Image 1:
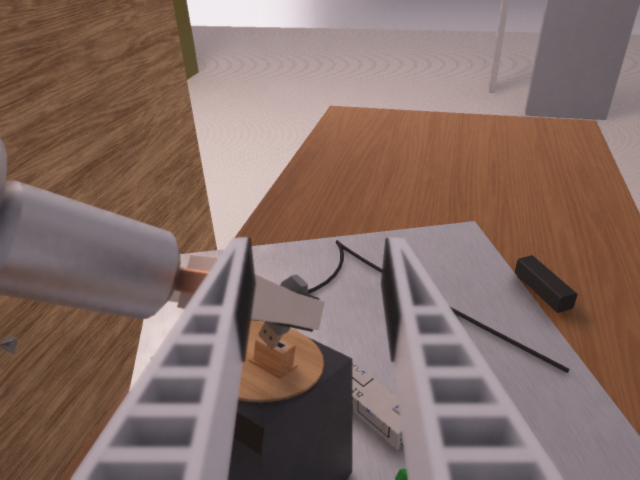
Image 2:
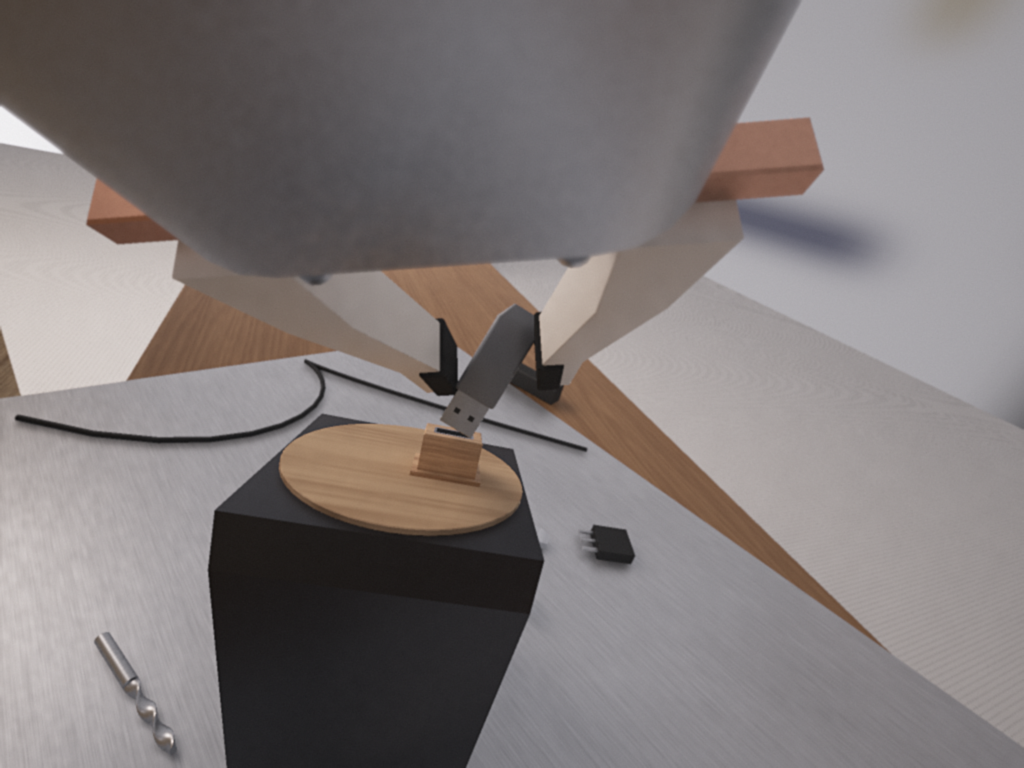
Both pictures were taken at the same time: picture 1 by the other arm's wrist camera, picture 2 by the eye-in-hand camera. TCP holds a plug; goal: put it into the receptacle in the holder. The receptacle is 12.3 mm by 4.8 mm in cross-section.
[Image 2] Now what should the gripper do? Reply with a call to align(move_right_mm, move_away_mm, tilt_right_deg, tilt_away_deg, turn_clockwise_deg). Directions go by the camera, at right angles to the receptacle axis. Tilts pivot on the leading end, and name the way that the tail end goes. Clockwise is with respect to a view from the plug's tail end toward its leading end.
align(-0.2, 8.2, -19, -5, -6)

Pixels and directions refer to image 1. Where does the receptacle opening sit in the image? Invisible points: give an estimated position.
[275, 342]

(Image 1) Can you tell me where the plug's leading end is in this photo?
[266, 341]

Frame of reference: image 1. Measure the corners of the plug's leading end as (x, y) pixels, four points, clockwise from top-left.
[257, 334], [263, 333], [276, 347], [270, 349]

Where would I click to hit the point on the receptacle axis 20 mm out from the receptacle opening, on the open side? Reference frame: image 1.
[278, 312]

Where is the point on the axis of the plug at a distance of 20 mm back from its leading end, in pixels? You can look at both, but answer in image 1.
[280, 315]

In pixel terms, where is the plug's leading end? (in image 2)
[455, 428]

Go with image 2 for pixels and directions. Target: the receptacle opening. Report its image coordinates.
[454, 433]

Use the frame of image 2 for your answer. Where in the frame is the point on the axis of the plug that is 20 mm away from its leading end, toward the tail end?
[486, 376]

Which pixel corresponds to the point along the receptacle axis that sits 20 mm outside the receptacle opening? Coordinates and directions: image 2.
[465, 378]

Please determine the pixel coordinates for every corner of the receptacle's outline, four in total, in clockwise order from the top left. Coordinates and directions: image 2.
[437, 427], [471, 434], [471, 438], [436, 432]

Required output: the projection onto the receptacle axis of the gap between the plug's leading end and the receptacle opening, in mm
4.6

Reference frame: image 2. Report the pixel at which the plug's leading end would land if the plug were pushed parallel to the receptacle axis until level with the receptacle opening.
[453, 441]

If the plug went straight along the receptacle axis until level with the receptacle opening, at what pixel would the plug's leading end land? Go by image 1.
[266, 348]

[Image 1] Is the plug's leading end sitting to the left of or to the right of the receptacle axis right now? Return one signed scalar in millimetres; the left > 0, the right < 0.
5.0

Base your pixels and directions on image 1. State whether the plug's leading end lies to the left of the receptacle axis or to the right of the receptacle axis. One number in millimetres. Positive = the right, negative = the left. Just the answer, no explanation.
-5.0

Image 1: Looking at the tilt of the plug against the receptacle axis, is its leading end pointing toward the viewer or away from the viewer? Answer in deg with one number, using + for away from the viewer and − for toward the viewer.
8.1

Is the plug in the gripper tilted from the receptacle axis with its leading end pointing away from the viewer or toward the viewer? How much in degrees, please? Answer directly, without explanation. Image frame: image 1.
8.1 deg away
